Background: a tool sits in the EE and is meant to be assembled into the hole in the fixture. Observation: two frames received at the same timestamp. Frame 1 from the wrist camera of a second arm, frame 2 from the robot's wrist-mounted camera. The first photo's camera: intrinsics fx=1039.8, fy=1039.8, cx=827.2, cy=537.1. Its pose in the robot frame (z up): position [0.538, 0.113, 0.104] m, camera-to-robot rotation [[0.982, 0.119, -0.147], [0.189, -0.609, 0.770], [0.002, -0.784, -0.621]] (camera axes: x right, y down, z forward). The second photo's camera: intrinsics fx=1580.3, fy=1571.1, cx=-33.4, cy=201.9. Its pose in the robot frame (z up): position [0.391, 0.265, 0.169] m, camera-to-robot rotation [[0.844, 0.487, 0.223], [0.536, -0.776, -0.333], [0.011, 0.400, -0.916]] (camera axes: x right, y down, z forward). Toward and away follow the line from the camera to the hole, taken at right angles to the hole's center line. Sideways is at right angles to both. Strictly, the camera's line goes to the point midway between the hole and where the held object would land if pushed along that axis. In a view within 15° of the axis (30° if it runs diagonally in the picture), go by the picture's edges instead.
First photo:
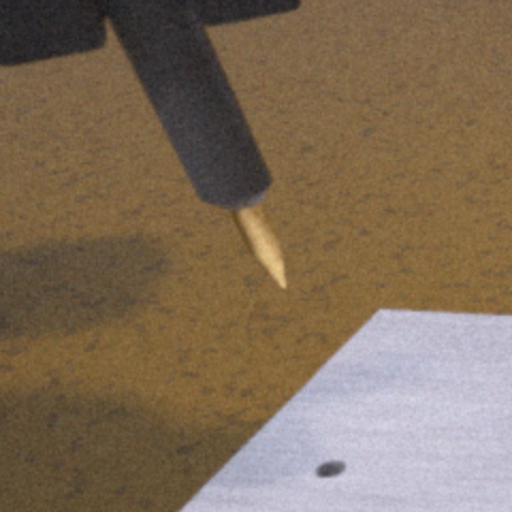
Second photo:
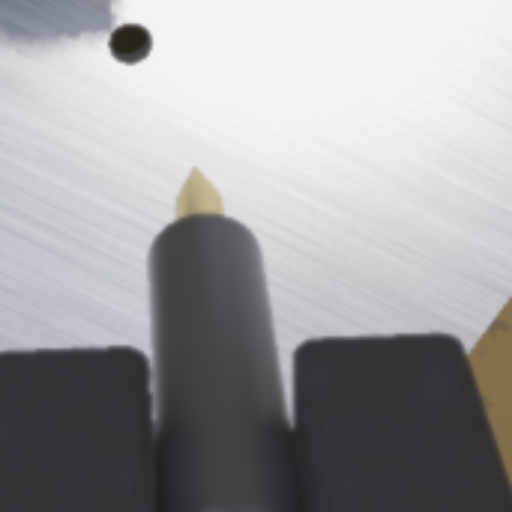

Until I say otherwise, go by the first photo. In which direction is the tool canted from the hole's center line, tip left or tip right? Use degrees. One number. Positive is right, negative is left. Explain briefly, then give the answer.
Tip at (283, 287)
30 mm back along its center line: (179, 70)
If it were straight, that would be at (204, 57)
The difference has a component of 27.9 px left
At about 9.24 px/mm, that's 27.9 / 9.24 = 3.0 mm
Its back end leans asin(3.0 / 30) = 6° that way, so its tip points right
Answer: 6
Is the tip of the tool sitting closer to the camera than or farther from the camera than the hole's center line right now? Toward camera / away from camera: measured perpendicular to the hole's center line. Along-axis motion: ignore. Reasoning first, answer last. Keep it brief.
The first photo: tip at (283, 287), hole at (330, 469)
The second photo: tip at (195, 169), hole at (130, 43)
Let g be the gap along the axis, d the offset away from the first photo's camera, and s the offset to the right in the first photo
s ≈ 2.2 mm
In the first photo it looks 25.9 mm out along the axis: 0.86 g + 0.51 d = 25.9
In the second photo it looks 12.3 mm out along the axis: 0.32 g - 0.92 d + 0.2 s = 12.3
Solving: g = 31.3 mm, d = -2.0 mm
Answer: Closer
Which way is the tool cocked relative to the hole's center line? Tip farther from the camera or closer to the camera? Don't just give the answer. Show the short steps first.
If it were straight, the tool would be seen about 68° from end-on
It's seen about 62° from end-on
Its back end leans 68 - 62 = 6° closer to the camera, so its tip points farther from the camera
Answer: Farther
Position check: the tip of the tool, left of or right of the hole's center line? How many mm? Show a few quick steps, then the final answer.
Tip at (283, 287), hole at (330, 469)
Gap along the axis ≈ 31.3 mm
Pushed straight in, it lands at (347, 471)
Its miss has a component of 15.0 px right
Scale that way ≈ 6.85 px/mm
Offset = 15.0 / 6.85 = 2.2 mm
Answer: Right, 2.2 mm
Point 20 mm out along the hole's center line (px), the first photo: (290, 357)
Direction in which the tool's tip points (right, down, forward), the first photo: [0.03, 0.69, 0.73]
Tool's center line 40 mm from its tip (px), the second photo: (225, 463)
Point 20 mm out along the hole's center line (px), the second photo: (153, 108)
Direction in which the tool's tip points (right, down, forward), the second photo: [0.07, -0.51, 0.86]
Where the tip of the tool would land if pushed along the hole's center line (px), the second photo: (152, 57)
